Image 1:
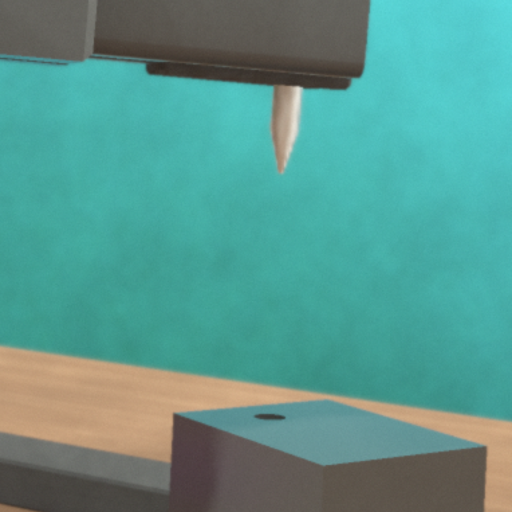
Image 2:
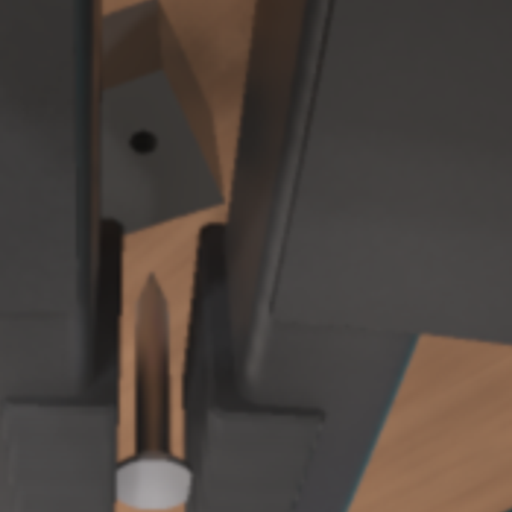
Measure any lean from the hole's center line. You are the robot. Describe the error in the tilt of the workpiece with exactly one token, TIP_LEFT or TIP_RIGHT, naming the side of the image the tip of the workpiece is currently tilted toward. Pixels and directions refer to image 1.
TIP_LEFT
